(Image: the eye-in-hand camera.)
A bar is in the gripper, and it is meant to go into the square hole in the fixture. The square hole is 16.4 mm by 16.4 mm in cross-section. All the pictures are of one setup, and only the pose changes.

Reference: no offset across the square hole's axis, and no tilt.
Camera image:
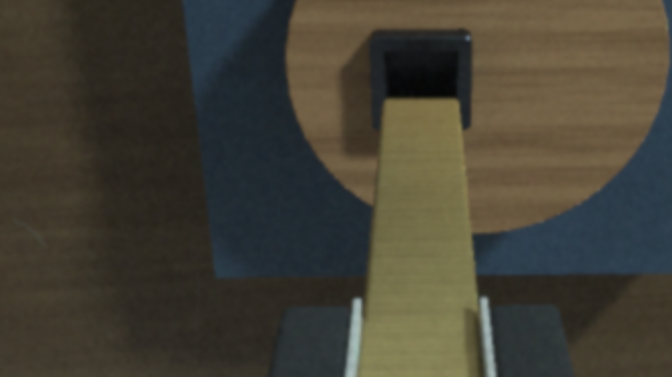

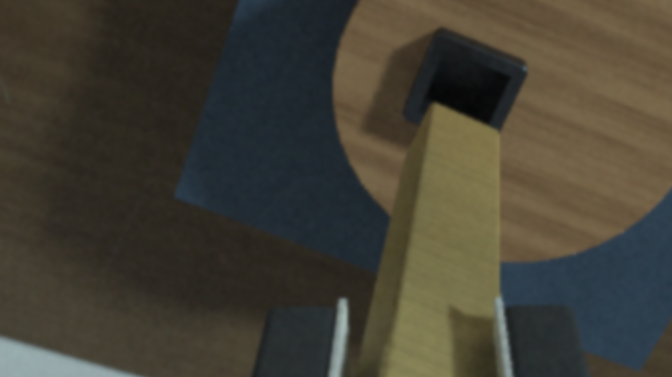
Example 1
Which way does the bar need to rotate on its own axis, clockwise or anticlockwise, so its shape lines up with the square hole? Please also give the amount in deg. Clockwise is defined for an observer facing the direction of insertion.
Anticlockwise, 2°
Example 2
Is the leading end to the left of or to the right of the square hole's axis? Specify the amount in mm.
Left, 2.2 mm
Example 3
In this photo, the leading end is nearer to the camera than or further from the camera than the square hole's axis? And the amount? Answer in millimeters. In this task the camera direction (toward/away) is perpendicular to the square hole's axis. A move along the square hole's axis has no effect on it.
Further, 0.7 mm

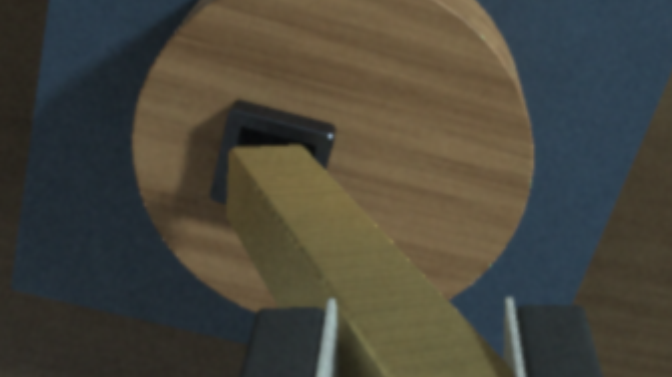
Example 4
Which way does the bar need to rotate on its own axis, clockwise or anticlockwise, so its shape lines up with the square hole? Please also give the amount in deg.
Clockwise, 9°
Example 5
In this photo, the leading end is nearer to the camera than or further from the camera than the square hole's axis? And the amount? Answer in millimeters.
Nearer, 4.7 mm

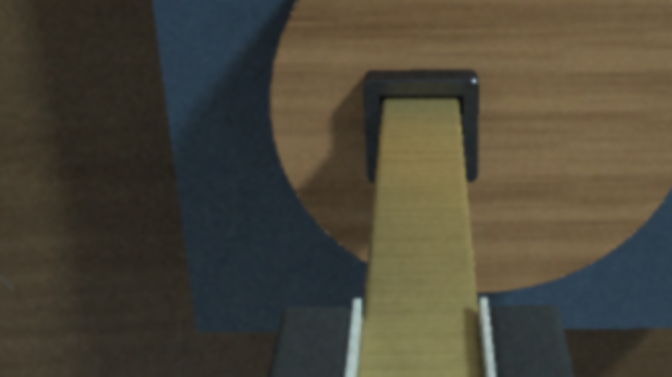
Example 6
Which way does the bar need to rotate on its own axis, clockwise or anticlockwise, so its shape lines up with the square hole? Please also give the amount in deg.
0°
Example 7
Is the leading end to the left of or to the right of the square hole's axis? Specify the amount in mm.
Left, 0.1 mm
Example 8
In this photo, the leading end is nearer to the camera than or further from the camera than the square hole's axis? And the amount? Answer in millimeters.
Nearer, 0.1 mm

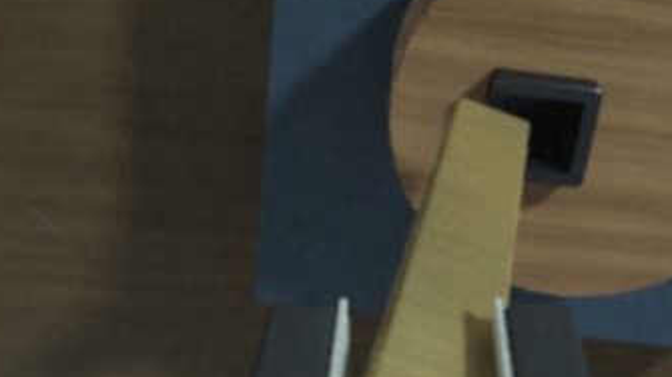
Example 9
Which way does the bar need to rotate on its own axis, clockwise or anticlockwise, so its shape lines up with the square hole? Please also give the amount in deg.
Anticlockwise, 11°
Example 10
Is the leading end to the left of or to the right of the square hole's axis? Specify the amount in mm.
Left, 11.5 mm
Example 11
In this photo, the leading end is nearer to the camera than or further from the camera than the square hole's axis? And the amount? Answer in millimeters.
Nearer, 3.9 mm

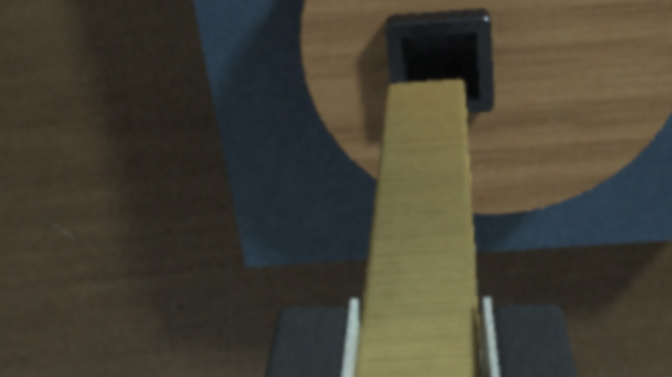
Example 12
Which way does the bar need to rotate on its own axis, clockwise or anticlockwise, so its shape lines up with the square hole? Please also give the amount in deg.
0°
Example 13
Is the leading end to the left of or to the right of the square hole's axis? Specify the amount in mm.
Left, 3.0 mm
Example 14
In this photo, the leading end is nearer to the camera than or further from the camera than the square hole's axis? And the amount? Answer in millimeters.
0.0 mm

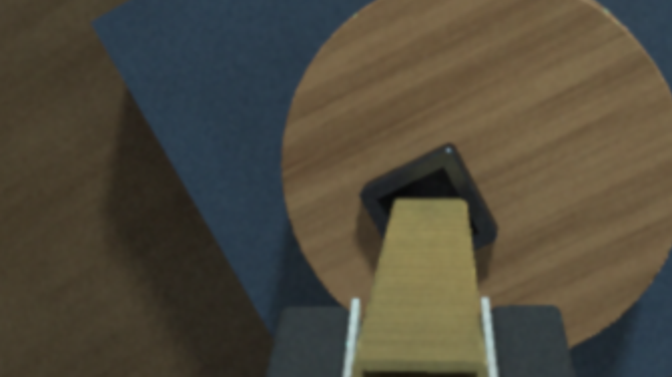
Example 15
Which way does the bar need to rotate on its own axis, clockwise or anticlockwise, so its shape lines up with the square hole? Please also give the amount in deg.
Anticlockwise, 28°
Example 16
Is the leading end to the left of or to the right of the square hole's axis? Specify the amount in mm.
Right, 1.7 mm
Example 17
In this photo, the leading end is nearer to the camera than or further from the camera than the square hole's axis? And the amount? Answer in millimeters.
Further, 1.3 mm

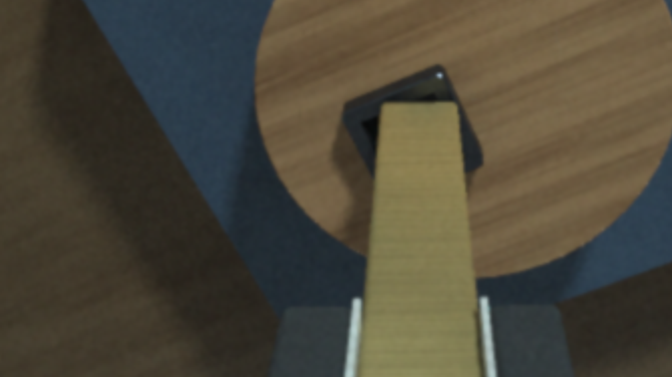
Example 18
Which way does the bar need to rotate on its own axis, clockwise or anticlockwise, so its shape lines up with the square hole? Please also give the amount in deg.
Anticlockwise, 23°
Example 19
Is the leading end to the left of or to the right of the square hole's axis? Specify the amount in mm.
Right, 1.2 mm
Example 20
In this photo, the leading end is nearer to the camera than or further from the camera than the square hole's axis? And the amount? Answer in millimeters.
Nearer, 2.2 mm
